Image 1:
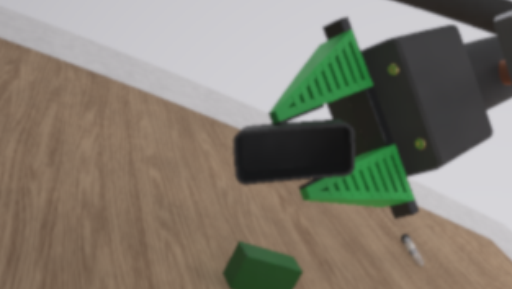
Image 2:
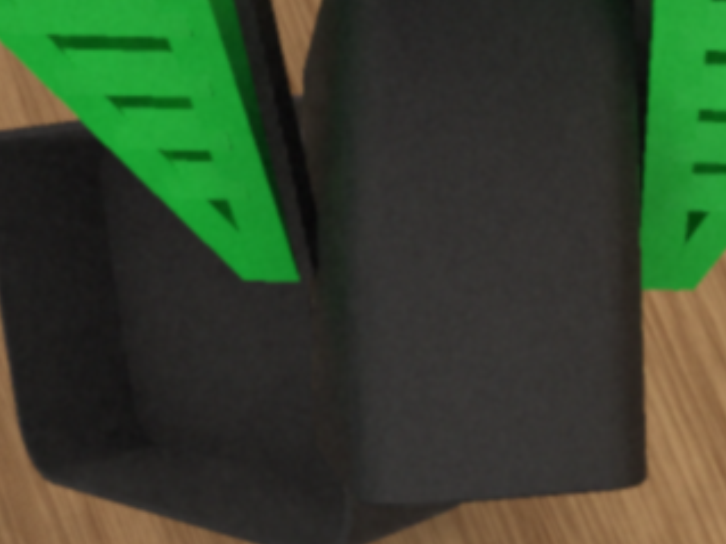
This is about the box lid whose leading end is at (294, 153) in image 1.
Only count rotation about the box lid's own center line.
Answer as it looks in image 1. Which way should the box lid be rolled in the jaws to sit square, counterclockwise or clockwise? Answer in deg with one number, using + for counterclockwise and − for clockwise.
19

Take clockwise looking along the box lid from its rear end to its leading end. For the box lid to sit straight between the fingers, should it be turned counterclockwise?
no
